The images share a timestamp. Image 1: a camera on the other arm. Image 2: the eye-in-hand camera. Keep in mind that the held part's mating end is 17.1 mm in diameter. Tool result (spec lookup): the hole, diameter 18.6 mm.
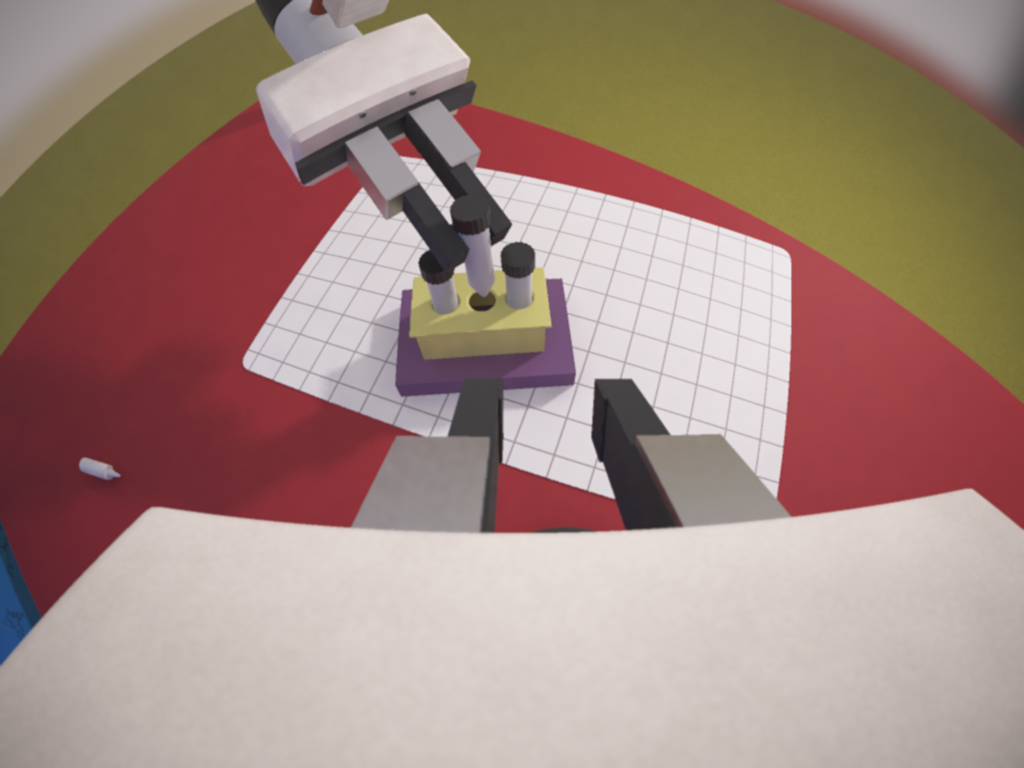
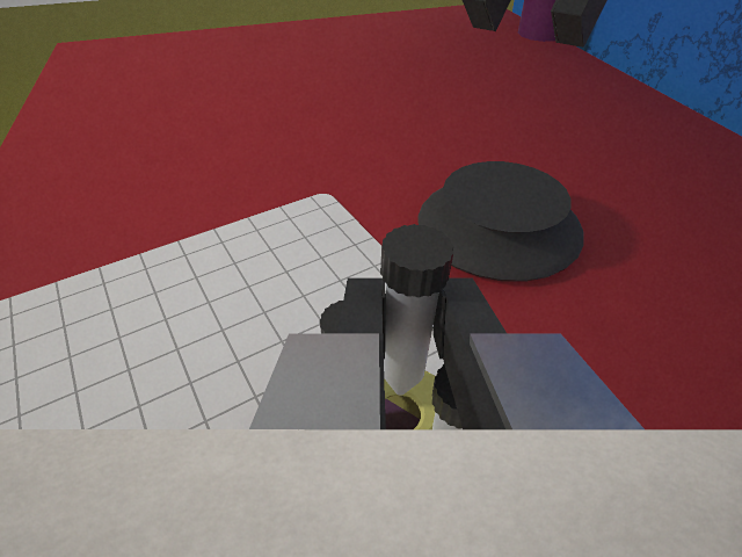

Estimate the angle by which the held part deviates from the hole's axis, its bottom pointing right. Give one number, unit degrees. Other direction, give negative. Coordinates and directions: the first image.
1

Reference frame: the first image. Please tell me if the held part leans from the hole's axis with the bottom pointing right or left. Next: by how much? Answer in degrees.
1° right

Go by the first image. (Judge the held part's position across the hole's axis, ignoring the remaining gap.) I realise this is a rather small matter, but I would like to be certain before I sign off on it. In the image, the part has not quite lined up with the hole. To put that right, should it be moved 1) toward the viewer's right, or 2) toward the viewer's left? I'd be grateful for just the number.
2

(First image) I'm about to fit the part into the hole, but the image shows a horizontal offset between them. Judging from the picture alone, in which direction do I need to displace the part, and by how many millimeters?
Left, 1.8 mm.

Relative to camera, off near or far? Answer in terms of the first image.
Near

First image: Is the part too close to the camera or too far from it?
Too close

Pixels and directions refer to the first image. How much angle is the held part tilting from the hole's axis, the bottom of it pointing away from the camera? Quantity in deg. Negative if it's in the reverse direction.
1

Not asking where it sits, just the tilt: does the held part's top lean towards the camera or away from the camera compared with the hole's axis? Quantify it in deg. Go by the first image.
1° towards
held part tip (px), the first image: (484, 294)
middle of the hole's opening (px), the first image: (482, 299)
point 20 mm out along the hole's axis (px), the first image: (479, 281)
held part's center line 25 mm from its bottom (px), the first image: (480, 270)
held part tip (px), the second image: (400, 390)
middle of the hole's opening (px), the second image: (399, 412)
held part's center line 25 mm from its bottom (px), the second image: (404, 354)
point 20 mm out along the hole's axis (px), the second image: (400, 386)
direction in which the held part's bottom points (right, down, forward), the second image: [-0.03, 0.71, 0.70]
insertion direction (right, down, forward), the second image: [0.01, 0.71, 0.71]
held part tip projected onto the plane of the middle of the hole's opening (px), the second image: (399, 404)
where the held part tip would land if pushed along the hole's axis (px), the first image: (485, 303)

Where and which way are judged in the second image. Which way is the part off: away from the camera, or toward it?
away

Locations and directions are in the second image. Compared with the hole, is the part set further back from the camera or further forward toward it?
Further back
